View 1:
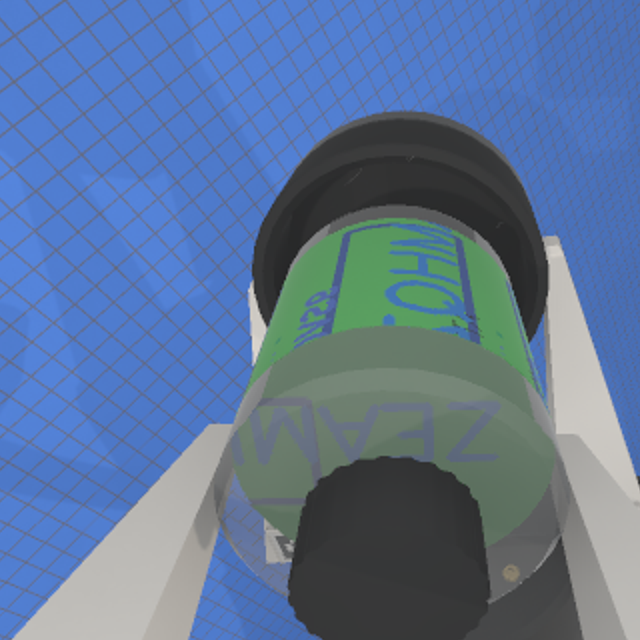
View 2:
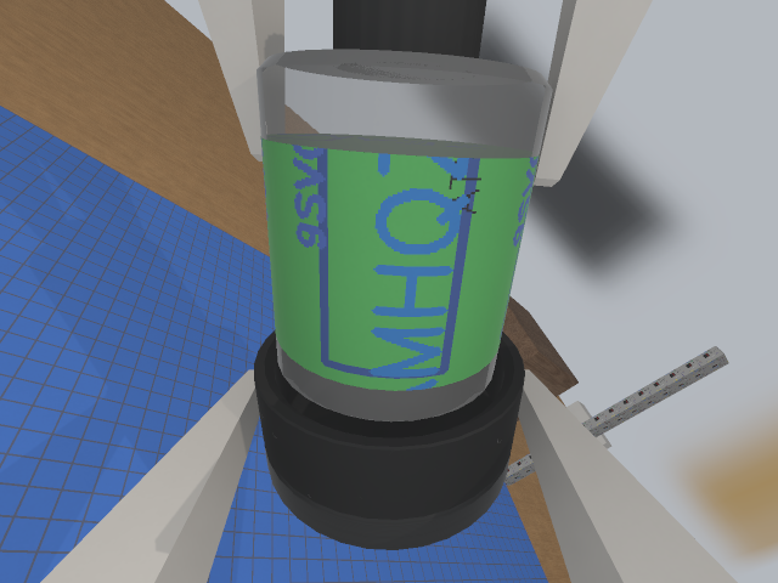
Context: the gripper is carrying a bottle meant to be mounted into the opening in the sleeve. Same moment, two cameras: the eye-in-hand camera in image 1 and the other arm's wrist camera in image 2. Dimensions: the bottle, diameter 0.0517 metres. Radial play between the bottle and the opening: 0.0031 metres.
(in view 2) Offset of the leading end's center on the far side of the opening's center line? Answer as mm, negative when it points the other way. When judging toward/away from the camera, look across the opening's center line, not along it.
-4.0

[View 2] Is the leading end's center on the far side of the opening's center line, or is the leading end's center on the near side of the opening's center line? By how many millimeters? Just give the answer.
Near side, 4.0 mm

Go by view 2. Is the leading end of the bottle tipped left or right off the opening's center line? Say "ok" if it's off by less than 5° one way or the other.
ok

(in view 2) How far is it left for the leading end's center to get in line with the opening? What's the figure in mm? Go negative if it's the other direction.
-0.8

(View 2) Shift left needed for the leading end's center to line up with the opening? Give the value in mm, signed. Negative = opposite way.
-0.8

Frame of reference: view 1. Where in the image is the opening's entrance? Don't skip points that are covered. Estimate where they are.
x=398, y=290

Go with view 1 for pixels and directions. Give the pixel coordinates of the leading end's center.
x=397, y=308

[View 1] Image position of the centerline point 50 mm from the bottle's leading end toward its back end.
x=392, y=469

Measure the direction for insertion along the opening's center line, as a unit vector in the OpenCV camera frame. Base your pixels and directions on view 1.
[0.06, -0.49, 0.87]

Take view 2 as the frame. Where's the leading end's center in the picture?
x=386, y=351

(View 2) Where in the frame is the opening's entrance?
x=389, y=347

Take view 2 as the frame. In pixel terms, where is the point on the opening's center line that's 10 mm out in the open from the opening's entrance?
x=390, y=313

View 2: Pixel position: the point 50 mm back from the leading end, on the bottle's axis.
x=400, y=134

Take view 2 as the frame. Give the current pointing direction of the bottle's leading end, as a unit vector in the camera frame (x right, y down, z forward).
[-0.06, 0.91, 0.41]

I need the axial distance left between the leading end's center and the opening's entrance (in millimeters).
1.3 mm

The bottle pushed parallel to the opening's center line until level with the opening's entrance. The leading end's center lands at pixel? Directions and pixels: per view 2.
x=386, y=356

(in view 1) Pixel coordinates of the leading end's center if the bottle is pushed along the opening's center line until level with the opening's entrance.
x=398, y=306
